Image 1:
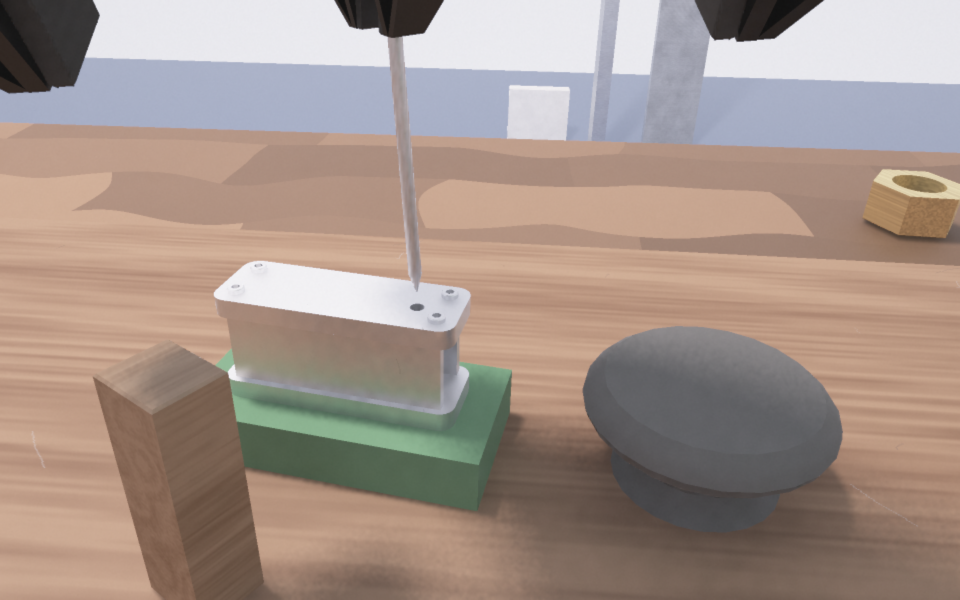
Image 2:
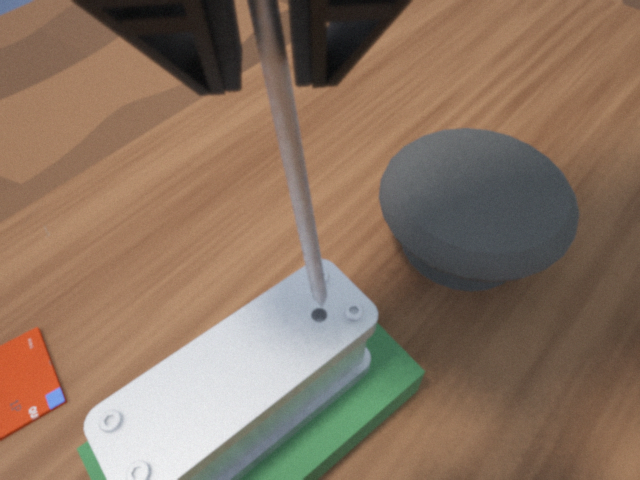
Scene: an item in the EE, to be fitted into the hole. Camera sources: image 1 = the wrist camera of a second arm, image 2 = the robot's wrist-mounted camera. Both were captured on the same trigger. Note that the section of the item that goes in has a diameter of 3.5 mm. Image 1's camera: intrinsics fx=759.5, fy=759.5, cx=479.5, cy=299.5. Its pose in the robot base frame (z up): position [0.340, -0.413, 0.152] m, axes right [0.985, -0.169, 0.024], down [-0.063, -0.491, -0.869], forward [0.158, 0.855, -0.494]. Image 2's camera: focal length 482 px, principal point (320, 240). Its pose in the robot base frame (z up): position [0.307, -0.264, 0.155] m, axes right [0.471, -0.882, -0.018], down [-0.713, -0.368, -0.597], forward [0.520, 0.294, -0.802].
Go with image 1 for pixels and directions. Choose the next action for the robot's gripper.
Swing the item's top 3 degrees right and 3 degrees closer to the camera, pivoting on its tip. Shift the item 0.9 mm farther from the camera. Then slide it straight in.
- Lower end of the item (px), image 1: (416, 291)
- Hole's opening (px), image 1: (417, 307)
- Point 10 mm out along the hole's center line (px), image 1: (416, 274)
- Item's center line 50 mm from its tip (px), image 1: (400, 100)
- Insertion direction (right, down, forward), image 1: [-0.02, 0.87, 0.49]
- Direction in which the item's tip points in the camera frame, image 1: [0.04, 0.89, 0.45]
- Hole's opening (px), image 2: (319, 315)
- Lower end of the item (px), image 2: (321, 306)
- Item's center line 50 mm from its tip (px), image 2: (292, 152)
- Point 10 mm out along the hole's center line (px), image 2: (318, 294)
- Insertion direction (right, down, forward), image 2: [0.02, 0.60, 0.80]
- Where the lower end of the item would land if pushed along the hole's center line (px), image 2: (322, 316)
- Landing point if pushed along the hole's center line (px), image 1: (417, 308)
